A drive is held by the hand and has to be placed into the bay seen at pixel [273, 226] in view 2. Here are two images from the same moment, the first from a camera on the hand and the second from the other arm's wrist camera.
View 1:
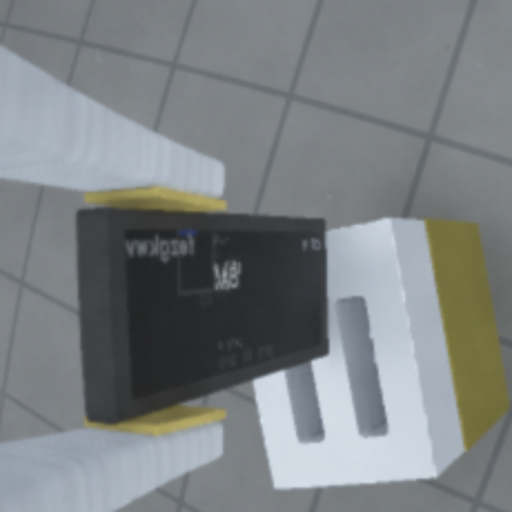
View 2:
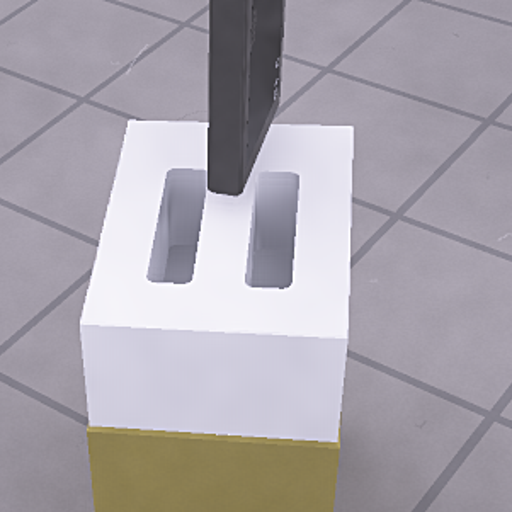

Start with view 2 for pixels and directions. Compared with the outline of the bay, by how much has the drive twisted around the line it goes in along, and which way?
Clockwise, 10°.

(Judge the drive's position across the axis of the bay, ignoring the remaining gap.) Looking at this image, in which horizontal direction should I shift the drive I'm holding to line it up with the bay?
To the right.

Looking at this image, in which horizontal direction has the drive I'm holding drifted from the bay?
To the left.

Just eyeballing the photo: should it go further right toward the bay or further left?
It should go further right.

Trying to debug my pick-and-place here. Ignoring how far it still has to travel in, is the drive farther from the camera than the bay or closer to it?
Farther

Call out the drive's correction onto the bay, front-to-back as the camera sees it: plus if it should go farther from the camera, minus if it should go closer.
-20 mm

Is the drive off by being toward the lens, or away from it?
Away from the lens, 20 mm.
